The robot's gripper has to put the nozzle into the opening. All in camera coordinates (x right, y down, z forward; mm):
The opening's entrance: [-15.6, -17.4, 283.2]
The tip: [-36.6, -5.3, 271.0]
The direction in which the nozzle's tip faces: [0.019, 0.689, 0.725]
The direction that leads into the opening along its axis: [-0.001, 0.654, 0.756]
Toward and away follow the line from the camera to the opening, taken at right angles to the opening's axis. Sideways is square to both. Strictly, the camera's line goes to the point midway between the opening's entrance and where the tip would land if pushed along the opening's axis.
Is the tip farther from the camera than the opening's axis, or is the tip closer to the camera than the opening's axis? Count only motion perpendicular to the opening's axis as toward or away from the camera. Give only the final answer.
Closer
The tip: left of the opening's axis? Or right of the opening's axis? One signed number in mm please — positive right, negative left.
-23.1
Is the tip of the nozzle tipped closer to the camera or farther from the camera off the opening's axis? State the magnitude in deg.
Closer, 3 deg
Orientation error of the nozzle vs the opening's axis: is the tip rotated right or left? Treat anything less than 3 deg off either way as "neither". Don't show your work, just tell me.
neither
